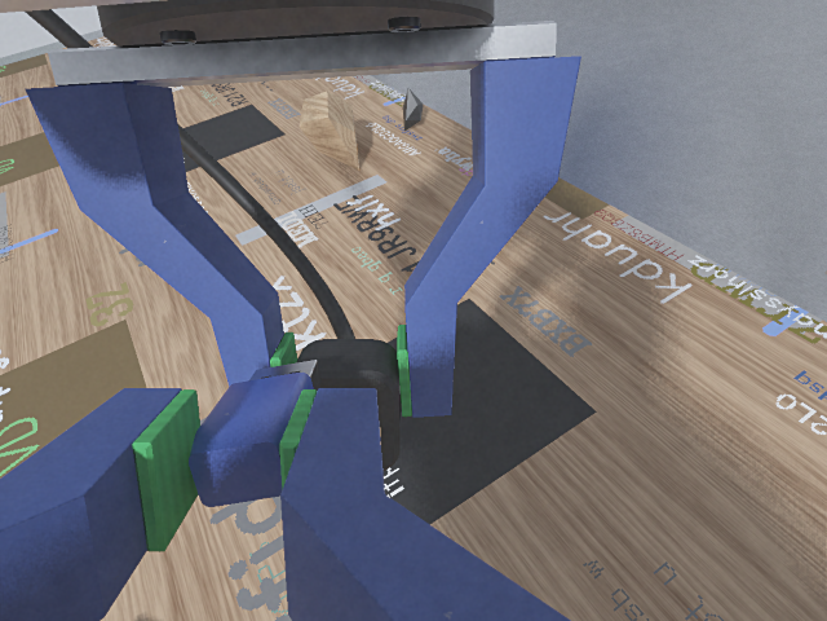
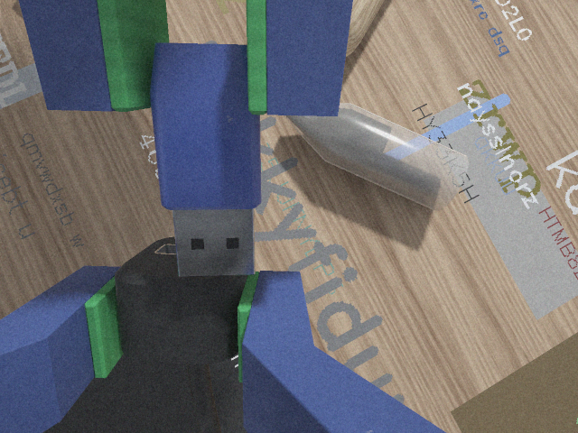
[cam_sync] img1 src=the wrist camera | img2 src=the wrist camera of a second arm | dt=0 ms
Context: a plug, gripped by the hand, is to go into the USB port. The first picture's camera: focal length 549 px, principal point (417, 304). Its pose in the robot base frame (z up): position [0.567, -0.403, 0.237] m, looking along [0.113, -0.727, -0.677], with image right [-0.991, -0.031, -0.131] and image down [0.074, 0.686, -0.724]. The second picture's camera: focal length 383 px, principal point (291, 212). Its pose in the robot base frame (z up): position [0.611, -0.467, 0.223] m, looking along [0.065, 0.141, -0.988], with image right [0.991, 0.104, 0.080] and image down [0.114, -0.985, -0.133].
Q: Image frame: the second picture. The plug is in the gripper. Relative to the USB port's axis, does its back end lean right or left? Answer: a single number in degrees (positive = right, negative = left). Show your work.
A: Tip at (218, 270)
30 mm back along its center line: (207, 75)
If it were straight, that would be at (213, 76)
The difference has a component of 6.8 px left
At about 7.25 px/mm, that's 6.8 / 7.25 = 0.9 mm
Its back end leans asin(0.9 / 30) = 2° that way, so its tip points right
Answer: -2
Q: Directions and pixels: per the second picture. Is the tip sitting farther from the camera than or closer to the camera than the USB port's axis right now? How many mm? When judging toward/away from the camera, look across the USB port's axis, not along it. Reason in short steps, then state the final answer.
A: The second picture: tip at (218, 270), USB port at (190, 250)
The first picture: tip at (289, 375), USB port at (348, 437)
Let g be the gap along the axis, d the offset away from the second picture's camera, and s the offset to the right in the second picture
s ≈ 4.9 mm
In the second picture it looks -3.5 mm out along the axis: 0.95 g + 0.33 d - 0.01 s = -3.5
In the first picture it looks -10.0 mm out along the axis: 0.58 g + 0.72 d + 0.38 s = -10.0
Solving: g = 2.9 mm, d = -18.8 mm
Answer: Closer, 18.8 mm
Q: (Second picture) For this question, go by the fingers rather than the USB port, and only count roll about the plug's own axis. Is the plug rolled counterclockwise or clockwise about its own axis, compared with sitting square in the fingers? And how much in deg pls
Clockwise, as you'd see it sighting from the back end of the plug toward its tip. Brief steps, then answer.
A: Across its tip, its midline runs from (180, 271) to (255, 269)
Square in the fingers, that would run from (182, 268) to (254, 272)
So it's rolled about 10° counterclockwise
Answer: Counterclockwise, 10°
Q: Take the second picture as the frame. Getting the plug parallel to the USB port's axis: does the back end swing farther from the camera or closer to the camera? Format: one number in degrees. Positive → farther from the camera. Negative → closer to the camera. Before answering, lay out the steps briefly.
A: If it were straight, the plug would be seen about 68° from end-on
It's seen about 63° from end-on
Its back end leans 68 - 63 = 5° closer to the camera, so its tip points farther from the camera
Answer: +5
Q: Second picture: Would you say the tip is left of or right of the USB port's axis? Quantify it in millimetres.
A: Right, 4.9 mm
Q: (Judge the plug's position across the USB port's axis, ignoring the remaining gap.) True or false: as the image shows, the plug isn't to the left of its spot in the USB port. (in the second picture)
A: True
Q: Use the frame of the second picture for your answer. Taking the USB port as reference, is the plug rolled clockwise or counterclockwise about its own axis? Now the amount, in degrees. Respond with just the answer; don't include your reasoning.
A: Counterclockwise, 10°
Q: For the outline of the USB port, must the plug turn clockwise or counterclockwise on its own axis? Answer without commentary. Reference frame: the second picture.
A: Clockwise
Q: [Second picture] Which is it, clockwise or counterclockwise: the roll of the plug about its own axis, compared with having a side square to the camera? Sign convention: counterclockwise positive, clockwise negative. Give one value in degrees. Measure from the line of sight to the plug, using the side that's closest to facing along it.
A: -7
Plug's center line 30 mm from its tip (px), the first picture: (246, 460)
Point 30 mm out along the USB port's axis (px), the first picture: (330, 550)
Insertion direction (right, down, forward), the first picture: [-0.03, -0.36, 0.93]
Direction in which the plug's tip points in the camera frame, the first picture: [-0.03, -0.27, 0.96]
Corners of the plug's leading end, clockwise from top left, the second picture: (183, 264), (255, 262), (255, 275), (178, 278)
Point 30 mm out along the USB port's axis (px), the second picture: (184, 100)
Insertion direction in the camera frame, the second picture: [-0.02, 0.97, 0.24]
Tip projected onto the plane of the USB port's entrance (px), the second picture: (218, 285)
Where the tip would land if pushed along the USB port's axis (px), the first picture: (291, 368)
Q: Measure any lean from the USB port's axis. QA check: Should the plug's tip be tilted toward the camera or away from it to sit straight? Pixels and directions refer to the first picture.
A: The tip should be tilted 5° toward the camera.
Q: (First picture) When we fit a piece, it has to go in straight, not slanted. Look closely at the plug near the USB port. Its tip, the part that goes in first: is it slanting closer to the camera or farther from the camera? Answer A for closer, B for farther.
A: B
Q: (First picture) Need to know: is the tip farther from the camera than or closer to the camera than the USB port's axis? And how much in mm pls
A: Closer, 12.7 mm
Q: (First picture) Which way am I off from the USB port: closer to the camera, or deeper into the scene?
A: Closer to the camera.
